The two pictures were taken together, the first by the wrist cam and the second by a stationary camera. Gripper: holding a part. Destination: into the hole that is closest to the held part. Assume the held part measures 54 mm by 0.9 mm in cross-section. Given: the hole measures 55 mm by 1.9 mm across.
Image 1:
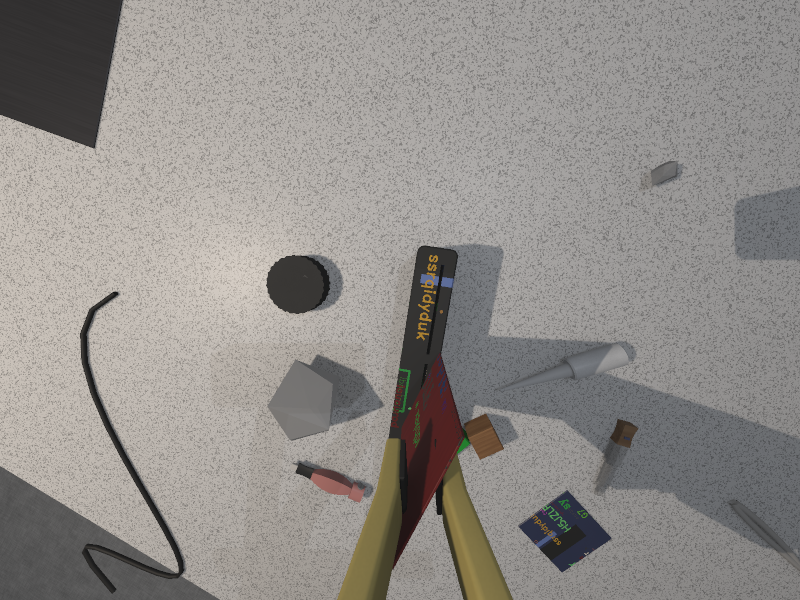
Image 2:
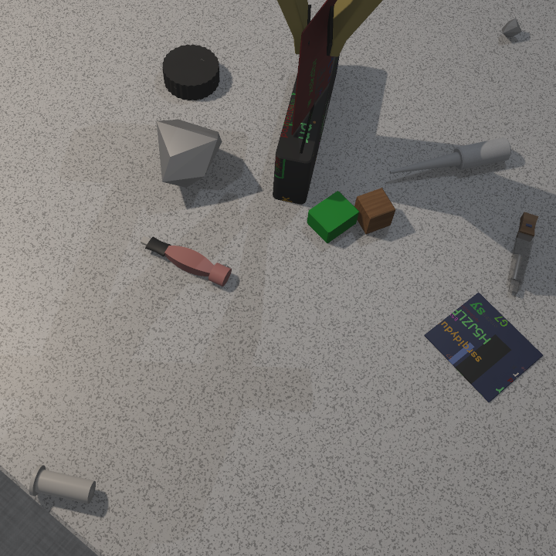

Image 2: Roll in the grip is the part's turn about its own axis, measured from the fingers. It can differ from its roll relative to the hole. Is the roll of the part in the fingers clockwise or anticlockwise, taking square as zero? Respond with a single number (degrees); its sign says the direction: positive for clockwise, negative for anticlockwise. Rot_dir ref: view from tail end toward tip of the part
27
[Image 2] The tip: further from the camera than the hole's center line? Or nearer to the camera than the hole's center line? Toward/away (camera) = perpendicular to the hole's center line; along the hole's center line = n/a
Further
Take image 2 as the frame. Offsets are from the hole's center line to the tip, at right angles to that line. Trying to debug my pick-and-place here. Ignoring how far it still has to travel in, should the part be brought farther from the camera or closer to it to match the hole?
Closer
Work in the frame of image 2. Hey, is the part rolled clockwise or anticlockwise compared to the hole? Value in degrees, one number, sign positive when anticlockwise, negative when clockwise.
-17
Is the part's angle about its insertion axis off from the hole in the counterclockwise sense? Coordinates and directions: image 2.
No.
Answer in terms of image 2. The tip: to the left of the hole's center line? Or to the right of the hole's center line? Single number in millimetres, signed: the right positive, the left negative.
0.2
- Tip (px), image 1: (420, 390)
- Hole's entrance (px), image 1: (419, 405)
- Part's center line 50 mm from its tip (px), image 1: (423, 439)
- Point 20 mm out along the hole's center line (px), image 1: (419, 423)
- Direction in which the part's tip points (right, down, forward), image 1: [0.05, -0.13, 0.99]
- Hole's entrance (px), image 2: (308, 121)
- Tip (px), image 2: (310, 108)
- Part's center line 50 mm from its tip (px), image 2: (318, 51)
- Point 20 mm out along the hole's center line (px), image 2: (311, 100)
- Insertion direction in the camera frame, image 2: [-0.05, 0.48, 0.88]
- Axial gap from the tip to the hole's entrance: 1.4 mm
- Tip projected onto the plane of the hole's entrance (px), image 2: (310, 109)
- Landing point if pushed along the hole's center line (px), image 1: (420, 389)
